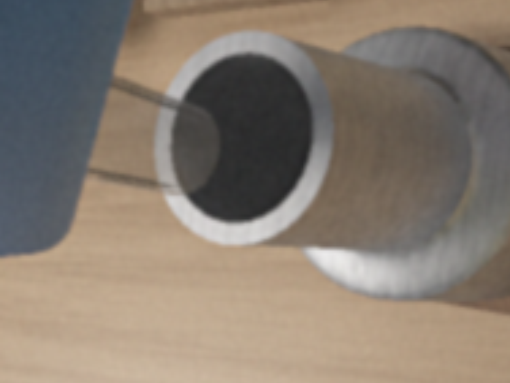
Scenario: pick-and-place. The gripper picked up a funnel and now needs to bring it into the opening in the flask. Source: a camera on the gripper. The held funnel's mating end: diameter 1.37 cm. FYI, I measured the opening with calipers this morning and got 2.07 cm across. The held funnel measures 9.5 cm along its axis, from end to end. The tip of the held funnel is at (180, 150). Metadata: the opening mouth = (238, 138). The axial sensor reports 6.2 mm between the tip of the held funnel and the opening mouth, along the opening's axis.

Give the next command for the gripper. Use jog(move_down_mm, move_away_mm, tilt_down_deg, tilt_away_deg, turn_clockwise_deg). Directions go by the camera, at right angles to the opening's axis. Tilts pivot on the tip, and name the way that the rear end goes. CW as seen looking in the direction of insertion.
jog(-2.4, -3.5, 4, 3, 0)

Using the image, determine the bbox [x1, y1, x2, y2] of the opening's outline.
[170, 52, 313, 224]

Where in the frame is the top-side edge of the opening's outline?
(253, 52)

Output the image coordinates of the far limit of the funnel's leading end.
(143, 144)

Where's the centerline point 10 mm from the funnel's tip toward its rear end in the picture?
(130, 136)

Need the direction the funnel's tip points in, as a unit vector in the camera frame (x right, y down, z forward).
[0.66, 0.08, 0.74]

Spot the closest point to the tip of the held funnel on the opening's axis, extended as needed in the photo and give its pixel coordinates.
(207, 133)

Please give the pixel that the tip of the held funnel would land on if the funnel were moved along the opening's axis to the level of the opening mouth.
(211, 154)

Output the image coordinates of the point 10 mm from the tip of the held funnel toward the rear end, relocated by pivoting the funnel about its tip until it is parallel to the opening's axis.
(125, 142)

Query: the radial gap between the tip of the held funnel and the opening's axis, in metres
0.0043

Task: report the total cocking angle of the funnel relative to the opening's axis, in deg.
5.3
